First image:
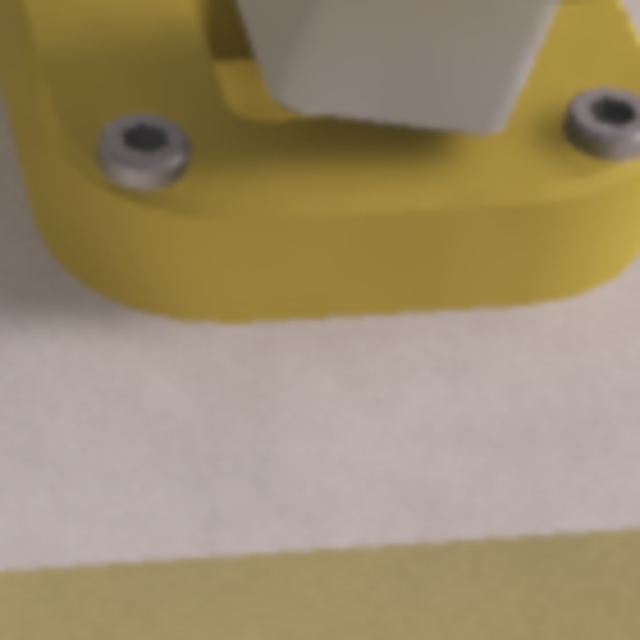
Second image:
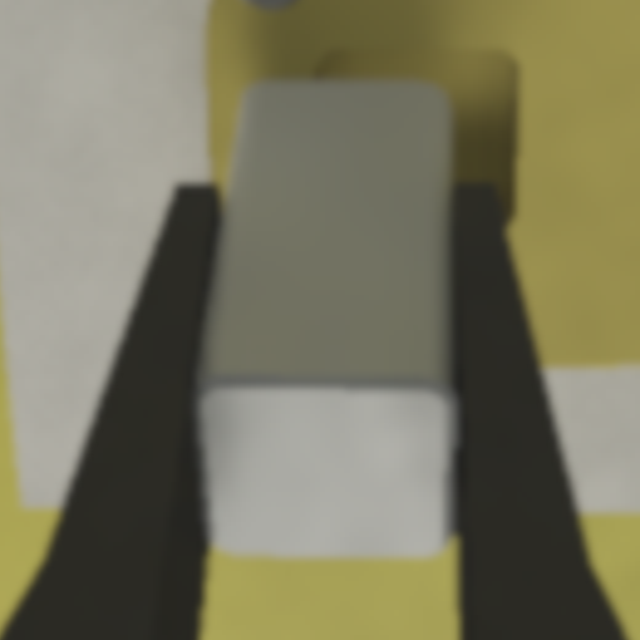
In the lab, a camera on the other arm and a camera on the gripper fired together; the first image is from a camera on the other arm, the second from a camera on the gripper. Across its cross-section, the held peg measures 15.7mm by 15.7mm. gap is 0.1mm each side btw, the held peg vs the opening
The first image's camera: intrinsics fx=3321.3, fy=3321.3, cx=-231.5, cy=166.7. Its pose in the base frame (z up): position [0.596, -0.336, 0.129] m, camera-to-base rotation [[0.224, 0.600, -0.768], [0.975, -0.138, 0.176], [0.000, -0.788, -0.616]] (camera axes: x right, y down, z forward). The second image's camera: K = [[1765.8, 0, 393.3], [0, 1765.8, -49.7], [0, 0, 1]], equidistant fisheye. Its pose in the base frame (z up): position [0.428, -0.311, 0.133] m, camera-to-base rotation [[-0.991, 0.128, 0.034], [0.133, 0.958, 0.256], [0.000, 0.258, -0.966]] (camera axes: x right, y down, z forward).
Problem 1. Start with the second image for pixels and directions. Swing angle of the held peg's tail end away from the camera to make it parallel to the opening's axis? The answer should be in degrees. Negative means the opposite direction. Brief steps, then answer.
Tip at (346, 164)
30 mm back along its center line: (329, 428)
If it were straight, that would be at (334, 344)
The difference has a component of 89.8 px away from the camera
At about 13.81 px/mm, that's 89.8 / 13.81 = 6.5 mm
Its tail end leans asin(6.5 / 30) = 13° that way, so its tip points towards the camera
Answer: -13

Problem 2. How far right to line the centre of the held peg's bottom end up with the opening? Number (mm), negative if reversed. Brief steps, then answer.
Tip at (346, 164), opening at (417, 144)
Gap along the axis ≈ 3.1 mm
Pushed straight in, it lands at (347, 149)
Its miss has a component of 70.1 px left
Scale that way ≈ 12.65 px/mm
Offset = 70.1 / 12.65 = 5.5 mm
Answer: 5.5

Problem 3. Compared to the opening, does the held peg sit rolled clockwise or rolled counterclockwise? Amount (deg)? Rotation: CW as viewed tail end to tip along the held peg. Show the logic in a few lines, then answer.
Across its tip, its midline runs from (252, 163) to (440, 164)
Matched to the opening, that would run from (252, 163) to (440, 164)
So it's rolled about 0°
Answer: 0 deg
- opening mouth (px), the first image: (329, 42)
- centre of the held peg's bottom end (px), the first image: (361, 53)
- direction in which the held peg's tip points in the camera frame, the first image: [-0.22, 0.77, 0.60]
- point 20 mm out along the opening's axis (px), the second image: (421, 249)
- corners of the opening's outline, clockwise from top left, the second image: (315, 48), (520, 48), (516, 235), (318, 235)
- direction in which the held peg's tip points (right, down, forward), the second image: [0.02, -0.46, 0.89]
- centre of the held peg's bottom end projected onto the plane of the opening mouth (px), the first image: (356, 92)

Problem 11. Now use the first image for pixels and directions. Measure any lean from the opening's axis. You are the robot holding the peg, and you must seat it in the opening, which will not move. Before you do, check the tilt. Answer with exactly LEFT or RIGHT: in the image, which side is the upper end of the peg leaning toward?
RIGHT

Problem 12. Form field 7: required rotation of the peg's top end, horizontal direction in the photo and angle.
Left, 12°
